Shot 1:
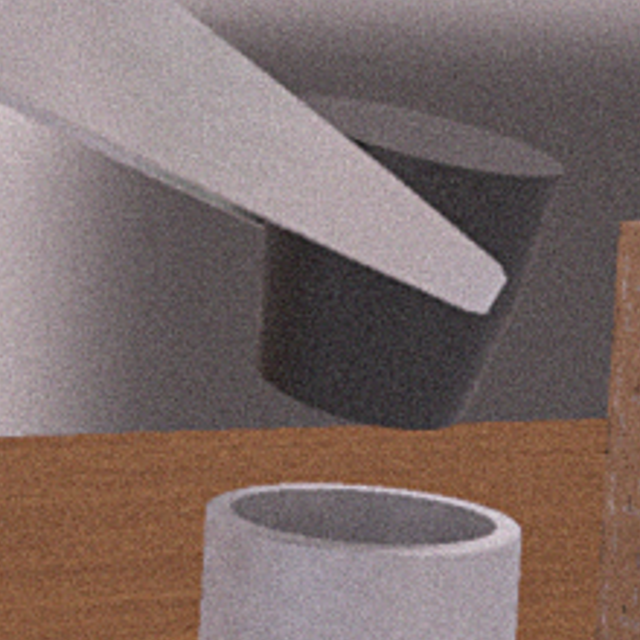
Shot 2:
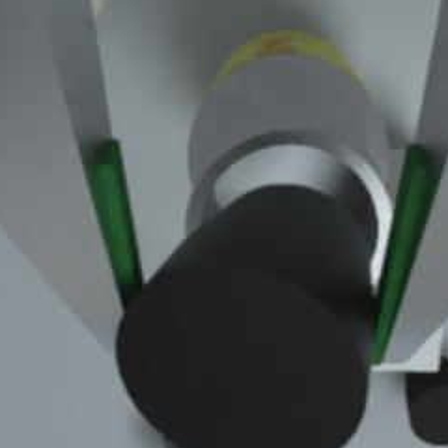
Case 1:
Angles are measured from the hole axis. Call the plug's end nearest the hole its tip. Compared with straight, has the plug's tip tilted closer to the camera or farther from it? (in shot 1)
Farther from the camera.
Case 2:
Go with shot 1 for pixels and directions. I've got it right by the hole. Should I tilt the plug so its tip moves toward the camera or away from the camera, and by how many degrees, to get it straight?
Tip toward the camera, 11°
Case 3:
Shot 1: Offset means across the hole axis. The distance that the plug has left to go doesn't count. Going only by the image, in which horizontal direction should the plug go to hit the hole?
Rightward
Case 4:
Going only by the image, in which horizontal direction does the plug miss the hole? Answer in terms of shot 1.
Leftward
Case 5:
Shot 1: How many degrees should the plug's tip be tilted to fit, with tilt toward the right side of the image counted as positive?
11°
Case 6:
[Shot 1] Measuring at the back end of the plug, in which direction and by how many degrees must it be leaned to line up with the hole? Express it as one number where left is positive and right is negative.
+11°
